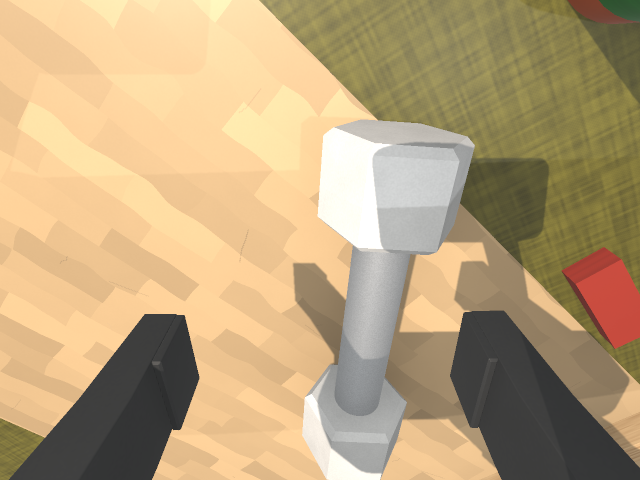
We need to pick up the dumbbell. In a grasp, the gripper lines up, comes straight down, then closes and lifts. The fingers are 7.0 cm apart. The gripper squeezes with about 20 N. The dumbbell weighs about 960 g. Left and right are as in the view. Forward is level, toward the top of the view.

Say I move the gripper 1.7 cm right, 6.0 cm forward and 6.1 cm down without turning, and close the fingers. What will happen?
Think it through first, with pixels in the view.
Open fingertips: [271, 84] and [478, 81]
Their height above the table: 2.3 cm
Way in: clear.
Between the pads: nothing. They close 0.3 cm to the side of it.
Answer: The fingers miss it, and close on air.
